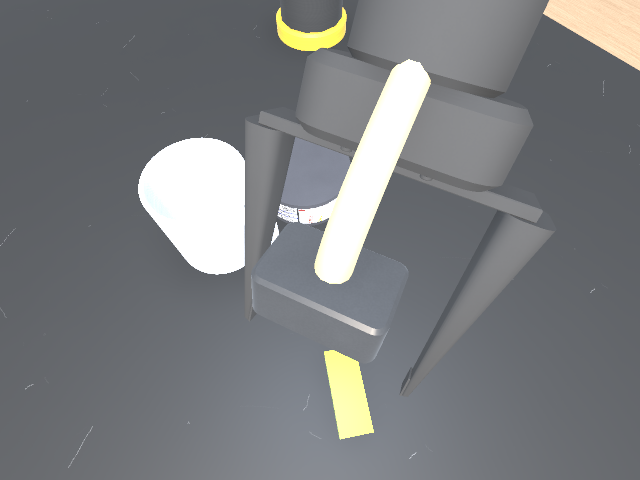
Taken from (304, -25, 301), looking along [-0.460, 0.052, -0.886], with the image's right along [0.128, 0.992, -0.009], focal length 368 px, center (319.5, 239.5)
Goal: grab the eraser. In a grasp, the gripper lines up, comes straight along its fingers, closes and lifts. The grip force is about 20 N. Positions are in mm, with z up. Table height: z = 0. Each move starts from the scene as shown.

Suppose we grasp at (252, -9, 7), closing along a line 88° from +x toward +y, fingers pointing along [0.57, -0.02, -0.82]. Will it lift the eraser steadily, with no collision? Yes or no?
Yes

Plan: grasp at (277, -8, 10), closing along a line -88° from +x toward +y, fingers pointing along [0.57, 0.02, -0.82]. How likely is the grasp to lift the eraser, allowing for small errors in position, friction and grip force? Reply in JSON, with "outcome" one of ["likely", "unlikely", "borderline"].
{"outcome": "likely"}

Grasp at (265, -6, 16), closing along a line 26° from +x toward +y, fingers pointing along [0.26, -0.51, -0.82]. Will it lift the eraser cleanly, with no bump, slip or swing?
No.

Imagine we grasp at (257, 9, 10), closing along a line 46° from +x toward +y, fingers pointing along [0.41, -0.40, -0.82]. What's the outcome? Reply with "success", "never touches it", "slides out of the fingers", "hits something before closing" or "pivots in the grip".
slides out of the fingers

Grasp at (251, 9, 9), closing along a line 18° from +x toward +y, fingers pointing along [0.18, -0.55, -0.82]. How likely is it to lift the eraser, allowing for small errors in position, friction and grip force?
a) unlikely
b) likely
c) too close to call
a

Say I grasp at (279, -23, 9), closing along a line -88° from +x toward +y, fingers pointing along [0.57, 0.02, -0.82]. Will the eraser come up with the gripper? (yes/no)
yes

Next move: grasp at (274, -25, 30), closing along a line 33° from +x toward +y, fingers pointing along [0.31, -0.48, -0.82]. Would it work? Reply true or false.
false
